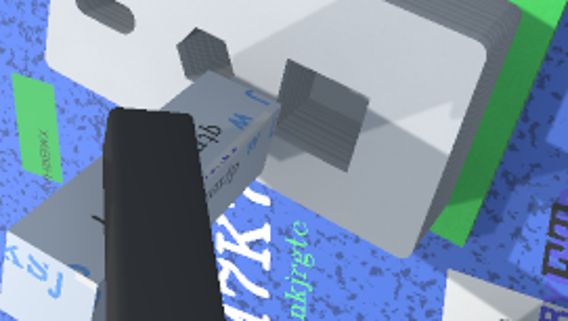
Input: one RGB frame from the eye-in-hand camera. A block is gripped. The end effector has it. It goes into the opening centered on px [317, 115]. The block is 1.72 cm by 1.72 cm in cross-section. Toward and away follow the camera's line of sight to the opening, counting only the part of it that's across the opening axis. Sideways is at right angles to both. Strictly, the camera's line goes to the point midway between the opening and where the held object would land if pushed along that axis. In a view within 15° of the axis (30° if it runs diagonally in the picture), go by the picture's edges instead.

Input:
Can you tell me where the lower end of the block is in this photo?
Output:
[236, 120]

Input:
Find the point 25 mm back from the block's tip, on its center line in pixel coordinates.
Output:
[174, 177]

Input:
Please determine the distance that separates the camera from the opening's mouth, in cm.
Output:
18.9 cm

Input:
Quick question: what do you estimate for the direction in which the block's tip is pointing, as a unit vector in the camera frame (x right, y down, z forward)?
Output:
[0.50, -0.38, 0.78]

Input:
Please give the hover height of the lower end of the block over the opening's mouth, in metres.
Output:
0.003

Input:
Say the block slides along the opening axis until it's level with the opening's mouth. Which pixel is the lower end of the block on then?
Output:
[242, 115]

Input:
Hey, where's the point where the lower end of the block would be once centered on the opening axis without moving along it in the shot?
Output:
[311, 121]

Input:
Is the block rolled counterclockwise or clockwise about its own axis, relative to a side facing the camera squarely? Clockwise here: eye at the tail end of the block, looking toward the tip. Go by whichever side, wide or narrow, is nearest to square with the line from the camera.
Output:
Counterclockwise

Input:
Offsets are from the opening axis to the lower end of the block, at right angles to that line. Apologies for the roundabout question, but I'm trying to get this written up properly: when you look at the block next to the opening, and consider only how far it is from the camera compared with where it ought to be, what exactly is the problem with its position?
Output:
It's too far from the camera

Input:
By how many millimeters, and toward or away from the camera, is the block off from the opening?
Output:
15 mm away from the camera.

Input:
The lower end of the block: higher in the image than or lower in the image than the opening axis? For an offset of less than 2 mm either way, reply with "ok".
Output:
Higher

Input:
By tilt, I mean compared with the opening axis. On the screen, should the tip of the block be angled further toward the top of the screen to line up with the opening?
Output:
No

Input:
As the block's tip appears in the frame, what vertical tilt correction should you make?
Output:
Tip tilted down

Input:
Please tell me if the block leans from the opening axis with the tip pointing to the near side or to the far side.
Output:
Far side

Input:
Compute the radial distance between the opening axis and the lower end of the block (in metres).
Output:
0.018
